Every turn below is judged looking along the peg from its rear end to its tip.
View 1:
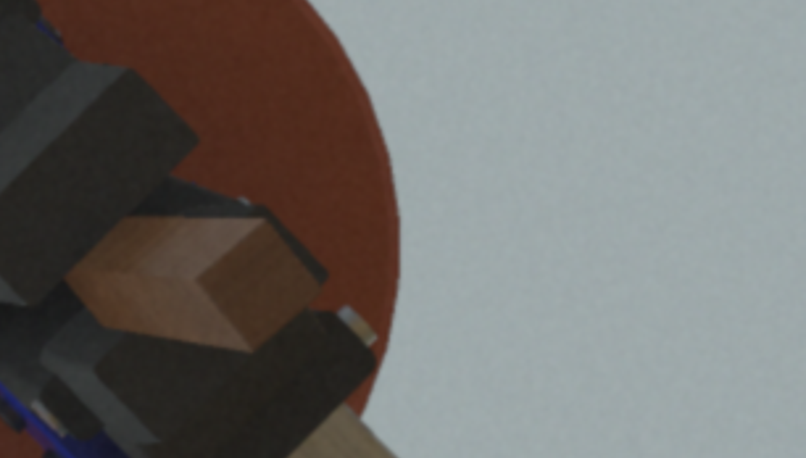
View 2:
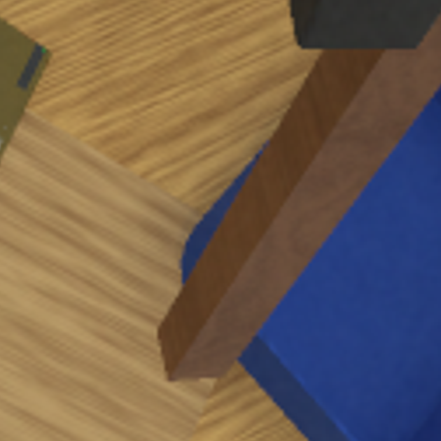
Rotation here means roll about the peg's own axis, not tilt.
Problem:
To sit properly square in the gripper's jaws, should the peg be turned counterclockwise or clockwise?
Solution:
Clockwise
